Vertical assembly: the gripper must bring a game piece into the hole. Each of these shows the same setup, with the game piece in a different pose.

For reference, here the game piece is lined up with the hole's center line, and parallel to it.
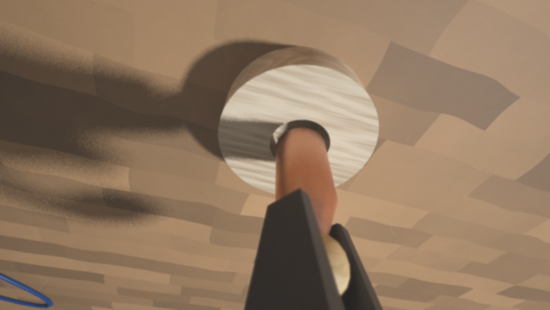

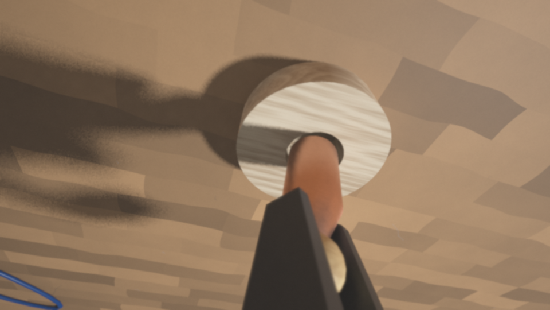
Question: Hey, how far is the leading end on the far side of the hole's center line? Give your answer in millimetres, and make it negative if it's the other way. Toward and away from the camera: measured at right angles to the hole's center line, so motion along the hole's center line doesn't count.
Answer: -2
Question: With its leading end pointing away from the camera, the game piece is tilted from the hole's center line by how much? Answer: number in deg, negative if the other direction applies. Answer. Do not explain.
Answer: 6
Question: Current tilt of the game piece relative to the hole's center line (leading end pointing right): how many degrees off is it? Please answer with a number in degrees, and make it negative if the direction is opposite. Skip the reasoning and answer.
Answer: 6
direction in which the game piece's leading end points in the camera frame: [0.14, -0.57, 0.81]

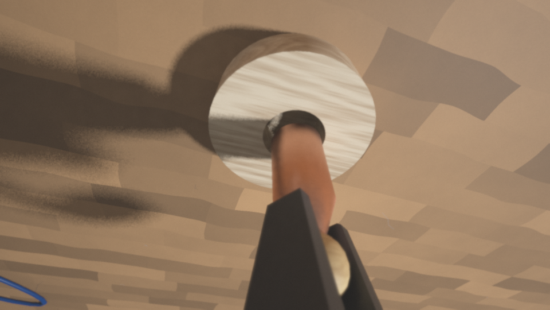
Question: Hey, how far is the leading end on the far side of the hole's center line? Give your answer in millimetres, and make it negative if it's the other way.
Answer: 3
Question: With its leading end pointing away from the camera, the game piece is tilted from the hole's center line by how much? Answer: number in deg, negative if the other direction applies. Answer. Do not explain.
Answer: -2
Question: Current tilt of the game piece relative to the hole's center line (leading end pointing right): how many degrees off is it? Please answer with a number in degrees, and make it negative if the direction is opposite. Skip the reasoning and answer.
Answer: -1
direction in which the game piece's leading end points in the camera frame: [-0.03, -0.68, 0.74]

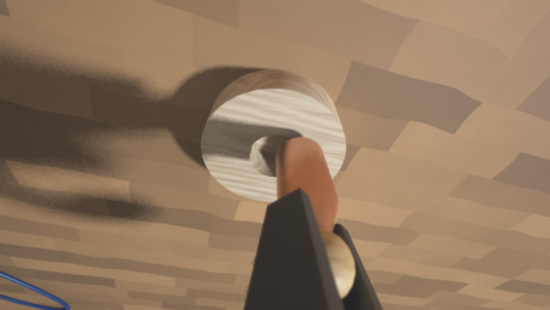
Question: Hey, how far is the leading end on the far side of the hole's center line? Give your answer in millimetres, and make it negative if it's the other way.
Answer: -5
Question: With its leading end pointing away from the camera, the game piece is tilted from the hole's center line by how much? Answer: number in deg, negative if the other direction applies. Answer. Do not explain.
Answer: 7
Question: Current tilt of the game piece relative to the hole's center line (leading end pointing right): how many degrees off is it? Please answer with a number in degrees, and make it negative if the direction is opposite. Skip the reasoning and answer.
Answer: -2
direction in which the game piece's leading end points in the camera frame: [-0.01, -0.54, 0.84]

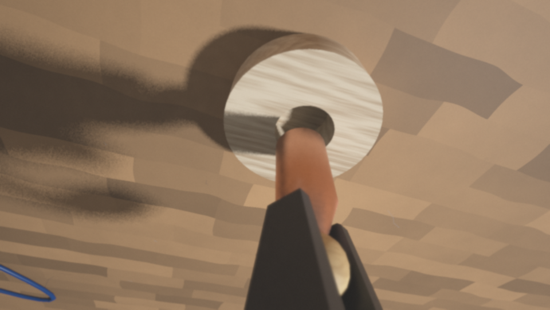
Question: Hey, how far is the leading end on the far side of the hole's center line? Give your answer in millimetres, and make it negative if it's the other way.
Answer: 3
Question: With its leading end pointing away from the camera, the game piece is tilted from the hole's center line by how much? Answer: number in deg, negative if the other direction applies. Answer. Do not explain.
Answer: 0
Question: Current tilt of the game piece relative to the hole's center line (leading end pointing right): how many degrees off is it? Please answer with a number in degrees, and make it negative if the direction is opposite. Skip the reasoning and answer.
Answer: 0
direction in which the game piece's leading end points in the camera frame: [0.01, -0.64, 0.77]

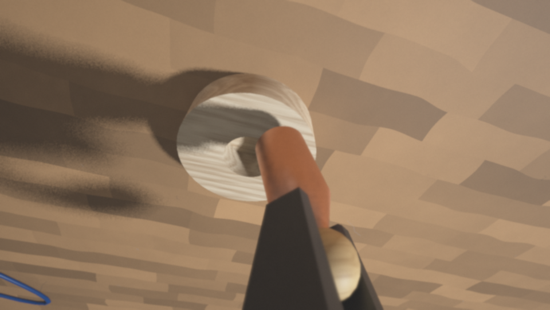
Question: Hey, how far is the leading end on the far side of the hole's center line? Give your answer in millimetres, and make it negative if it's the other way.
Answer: -18
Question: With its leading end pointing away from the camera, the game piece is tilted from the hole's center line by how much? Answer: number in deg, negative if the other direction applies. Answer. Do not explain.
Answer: 1
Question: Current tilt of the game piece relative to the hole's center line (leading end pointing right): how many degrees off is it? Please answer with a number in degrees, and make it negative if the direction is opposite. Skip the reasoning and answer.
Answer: -12
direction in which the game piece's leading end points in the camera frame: [-0.21, -0.62, 0.75]

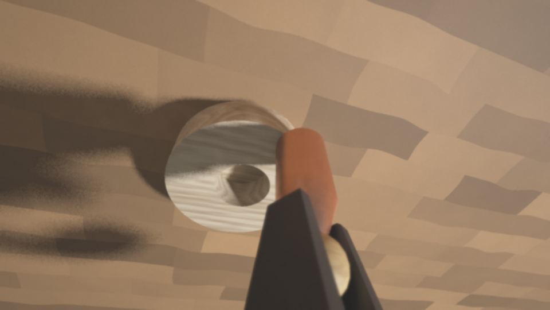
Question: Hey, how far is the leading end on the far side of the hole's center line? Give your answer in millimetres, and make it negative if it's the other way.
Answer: -20
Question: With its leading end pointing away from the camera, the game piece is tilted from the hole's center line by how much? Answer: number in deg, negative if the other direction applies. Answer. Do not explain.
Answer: -5
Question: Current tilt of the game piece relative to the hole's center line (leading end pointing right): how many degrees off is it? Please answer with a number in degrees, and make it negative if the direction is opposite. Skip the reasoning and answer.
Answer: 6
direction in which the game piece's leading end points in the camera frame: [0.01, -0.64, 0.77]
